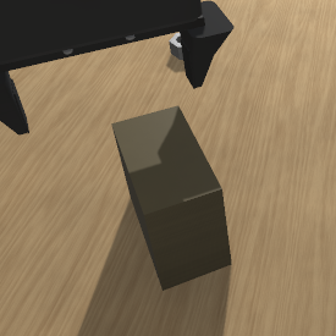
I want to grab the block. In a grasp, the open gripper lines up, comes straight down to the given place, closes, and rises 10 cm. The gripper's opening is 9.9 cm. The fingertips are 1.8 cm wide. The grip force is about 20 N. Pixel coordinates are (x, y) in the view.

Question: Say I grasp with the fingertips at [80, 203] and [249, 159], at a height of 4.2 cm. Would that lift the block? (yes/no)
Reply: yes
